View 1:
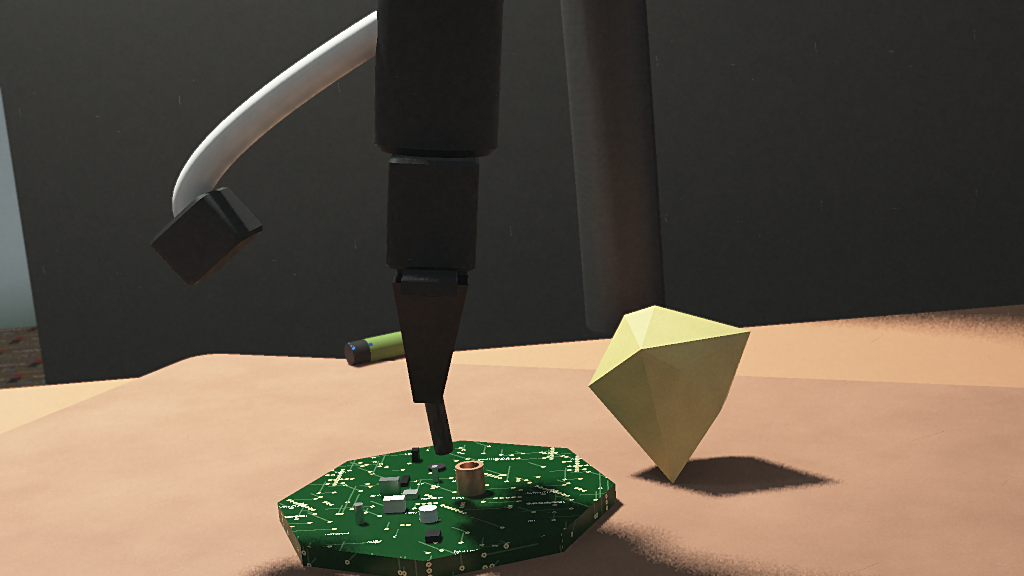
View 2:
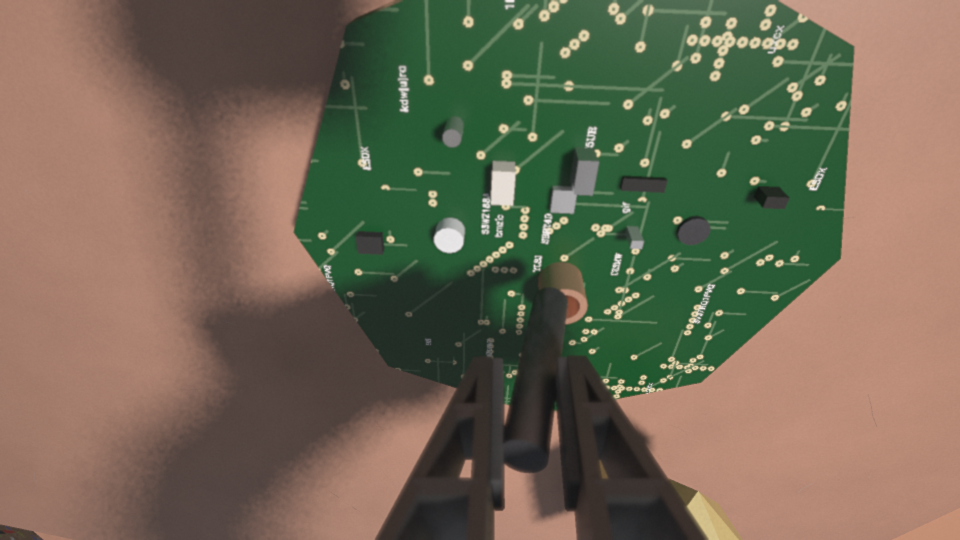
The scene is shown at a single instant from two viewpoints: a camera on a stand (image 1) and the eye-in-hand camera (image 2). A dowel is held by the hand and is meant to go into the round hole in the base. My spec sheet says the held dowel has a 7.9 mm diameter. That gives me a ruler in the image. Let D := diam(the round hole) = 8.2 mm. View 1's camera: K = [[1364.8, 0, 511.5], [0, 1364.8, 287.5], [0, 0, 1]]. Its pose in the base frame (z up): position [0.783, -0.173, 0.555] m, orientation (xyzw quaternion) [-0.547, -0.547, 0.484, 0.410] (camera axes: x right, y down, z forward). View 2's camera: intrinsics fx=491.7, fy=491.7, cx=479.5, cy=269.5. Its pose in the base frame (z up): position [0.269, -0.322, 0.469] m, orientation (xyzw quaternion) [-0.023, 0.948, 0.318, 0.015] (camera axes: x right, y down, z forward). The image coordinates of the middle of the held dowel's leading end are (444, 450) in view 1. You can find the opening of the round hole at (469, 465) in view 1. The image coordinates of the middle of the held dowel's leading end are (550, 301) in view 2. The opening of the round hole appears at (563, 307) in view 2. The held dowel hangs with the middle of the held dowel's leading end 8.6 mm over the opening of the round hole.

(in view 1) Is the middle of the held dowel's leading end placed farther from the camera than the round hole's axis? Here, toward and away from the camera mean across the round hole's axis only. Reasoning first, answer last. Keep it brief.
View 1: tip at (444, 450), round hole at (469, 465)
View 2: tip at (550, 301), round hole at (563, 307)
Let g be the gap along the axis, d the offset away from view 1's camera, and s the offset to the right in view 1
s ≈ -9.6 mm
In view 1 it looks 6.9 mm out along the axis: 0.95 g + 0.32 d = 6.9
In view 2 it looks -2.8 mm across the axis (right is positive): 0.99 d - 0.1 s = -2.8
Solving: g = 8.5 mm, d = -3.8 mm
Final answer: No
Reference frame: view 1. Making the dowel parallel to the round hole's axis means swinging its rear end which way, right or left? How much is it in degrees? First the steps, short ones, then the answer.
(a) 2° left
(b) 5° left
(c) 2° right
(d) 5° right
Tip at (444, 450)
20 mm back along its center line: (435, 407)
If it were straight, that would be at (439, 403)
The difference has a component of 4.8 px left
At about 2.48 px/mm, that's 4.8 / 2.48 = 1.9 mm
Its rear end leans asin(1.9 / 20) = 5° that way, so its tip points right
Final answer: d
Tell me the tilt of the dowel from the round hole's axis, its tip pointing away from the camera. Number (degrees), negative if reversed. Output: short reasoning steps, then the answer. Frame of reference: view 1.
Tip at (444, 450)
20 mm back along its center line: (435, 407)
If it were straight, that would be at (439, 403)
The difference has a component of 2.3 px closer to the camera
At about 0.68 px/mm, that's 2.3 / 0.68 = 3.4 mm
Its rear end leans asin(3.4 / 20) = 10° that way, so its tip points farther from the camera
Final answer: +10
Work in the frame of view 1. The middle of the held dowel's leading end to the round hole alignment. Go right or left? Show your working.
Tip at (444, 450), round hole at (469, 465)
Gap along the axis ≈ 8.6 mm
Pushed straight in, it lands at (446, 470)
Its miss has a component of 23.5 px left
Scale that way ≈ 2.44 px/mm
Offset = 23.5 / 2.44 = 9.6 mm
Final answer: Right
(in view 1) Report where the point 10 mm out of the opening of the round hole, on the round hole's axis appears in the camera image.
(467, 442)
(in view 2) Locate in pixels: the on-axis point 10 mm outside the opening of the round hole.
(567, 335)
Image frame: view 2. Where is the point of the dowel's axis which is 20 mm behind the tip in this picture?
(540, 360)
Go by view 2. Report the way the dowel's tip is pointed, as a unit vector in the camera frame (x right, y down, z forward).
[0.22, -0.52, 0.82]
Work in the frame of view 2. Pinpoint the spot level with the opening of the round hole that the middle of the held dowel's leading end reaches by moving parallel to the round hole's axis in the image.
(547, 278)
